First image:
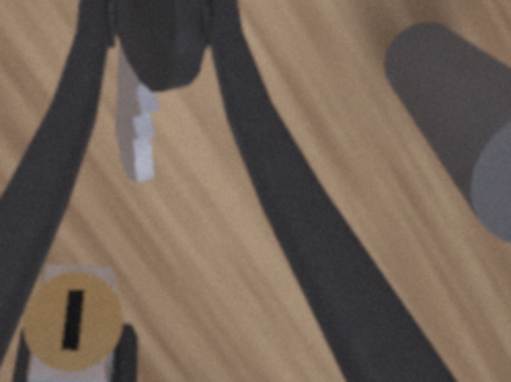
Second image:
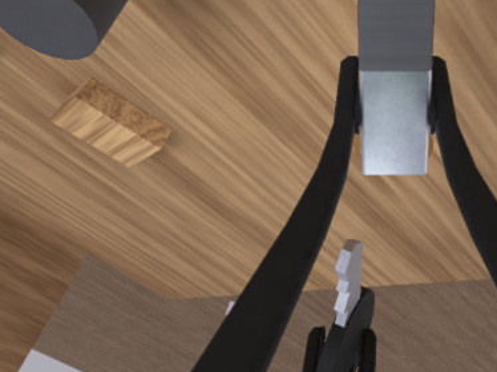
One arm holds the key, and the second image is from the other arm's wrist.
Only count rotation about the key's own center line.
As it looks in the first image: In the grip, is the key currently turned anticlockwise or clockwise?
anticlockwise
